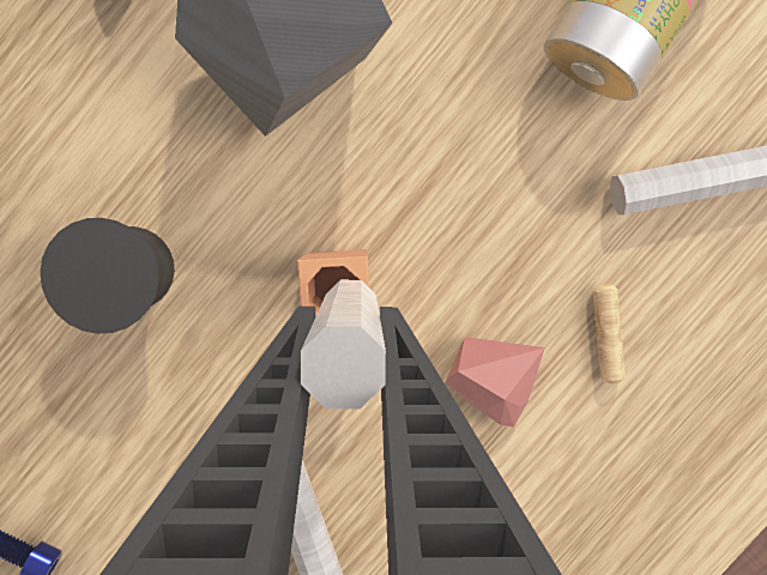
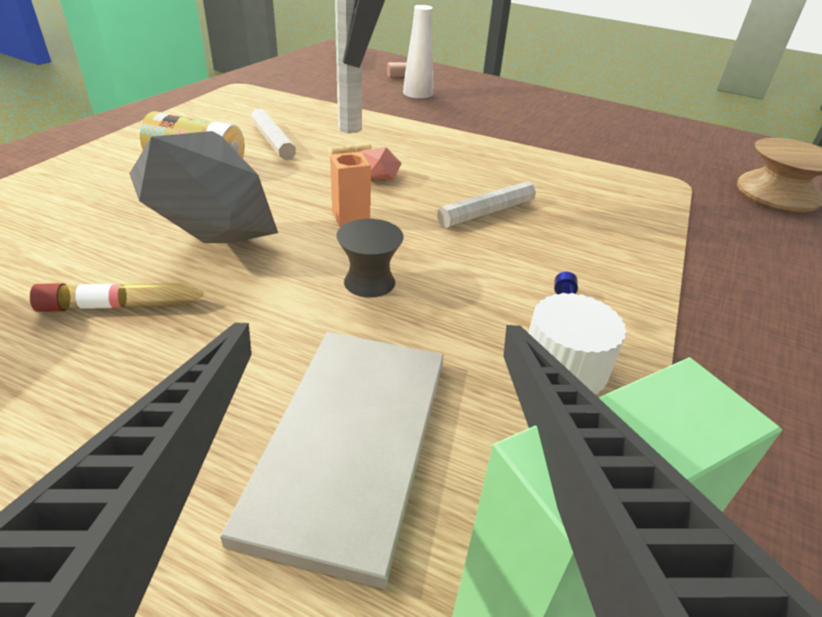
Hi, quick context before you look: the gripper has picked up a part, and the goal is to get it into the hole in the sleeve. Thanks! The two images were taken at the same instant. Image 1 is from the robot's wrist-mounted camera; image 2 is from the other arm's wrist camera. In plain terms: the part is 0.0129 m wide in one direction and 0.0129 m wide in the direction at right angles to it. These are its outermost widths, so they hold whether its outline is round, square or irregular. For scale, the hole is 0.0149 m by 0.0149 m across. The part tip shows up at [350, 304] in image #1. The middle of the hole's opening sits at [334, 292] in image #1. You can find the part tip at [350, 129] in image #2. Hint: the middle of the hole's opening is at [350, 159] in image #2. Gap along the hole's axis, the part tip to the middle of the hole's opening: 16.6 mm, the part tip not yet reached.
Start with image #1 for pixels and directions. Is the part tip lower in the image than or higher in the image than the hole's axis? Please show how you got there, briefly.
Tip at [350, 304], hole at [334, 292]
Gap along the axis ≈ 16.6 mm
Pushed straight in, it lands at [351, 297]
Its miss has a component of 4.2 px toward the bottom of the picture
Scale that way ≈ 3.51 px/mm
Offset = 4.2 / 3.51 = 1.2 mm
Answer: Lower
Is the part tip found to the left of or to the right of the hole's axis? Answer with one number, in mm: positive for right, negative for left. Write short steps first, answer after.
Tip at [350, 304], hole at [334, 292]
Gap along the axis ≈ 16.6 mm
Pushed straight in, it lands at [351, 297]
Its miss has a component of 17.3 px right
Scale that way ≈ 3.54 px/mm
Offset = 17.3 / 3.54 = 4.9 mm
Answer: 4.9
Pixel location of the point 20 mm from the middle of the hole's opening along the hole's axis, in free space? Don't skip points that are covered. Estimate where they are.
[331, 301]
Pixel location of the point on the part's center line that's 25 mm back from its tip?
[349, 319]
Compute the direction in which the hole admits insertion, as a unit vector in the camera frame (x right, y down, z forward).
[-0.03, -0.10, 0.99]
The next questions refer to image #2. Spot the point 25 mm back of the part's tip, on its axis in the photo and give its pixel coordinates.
[349, 84]
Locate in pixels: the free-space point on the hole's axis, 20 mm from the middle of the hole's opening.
[349, 126]
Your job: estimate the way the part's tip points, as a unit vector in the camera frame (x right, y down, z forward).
[-0.05, 0.78, 0.63]
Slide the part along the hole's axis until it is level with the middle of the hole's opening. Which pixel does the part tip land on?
[350, 156]
